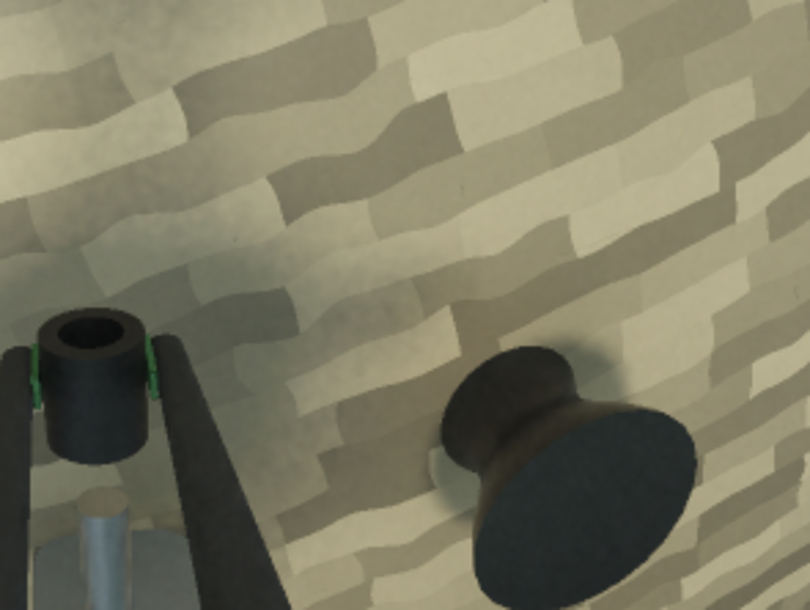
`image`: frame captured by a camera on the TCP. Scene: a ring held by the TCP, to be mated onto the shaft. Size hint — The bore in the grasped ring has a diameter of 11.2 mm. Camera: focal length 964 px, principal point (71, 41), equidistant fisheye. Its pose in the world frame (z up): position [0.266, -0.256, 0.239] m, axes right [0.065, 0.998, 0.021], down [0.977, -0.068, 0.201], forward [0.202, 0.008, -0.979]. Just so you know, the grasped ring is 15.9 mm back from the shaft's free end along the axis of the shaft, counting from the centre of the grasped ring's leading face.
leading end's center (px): (97, 436)
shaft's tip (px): (102, 502)
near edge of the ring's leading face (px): (99, 466)
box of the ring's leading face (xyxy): [47, 408, 148, 466]
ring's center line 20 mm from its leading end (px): (91, 340)
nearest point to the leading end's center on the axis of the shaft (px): (97, 434)
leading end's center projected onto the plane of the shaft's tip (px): (102, 503)
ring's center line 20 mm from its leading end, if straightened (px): (91, 340)
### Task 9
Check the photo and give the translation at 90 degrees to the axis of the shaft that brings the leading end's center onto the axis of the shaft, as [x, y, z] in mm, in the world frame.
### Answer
[0.0, 0.0, -0.6]
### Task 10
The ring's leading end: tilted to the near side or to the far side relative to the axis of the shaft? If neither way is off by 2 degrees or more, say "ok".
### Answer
ok
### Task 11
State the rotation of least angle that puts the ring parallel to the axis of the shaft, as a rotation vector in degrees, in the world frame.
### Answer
[0, 0, 0]
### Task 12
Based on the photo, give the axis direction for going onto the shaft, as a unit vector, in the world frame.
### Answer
[1.00, 0.00, 0.00]
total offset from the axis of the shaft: 0.6 mm
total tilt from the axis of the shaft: 0 degrees
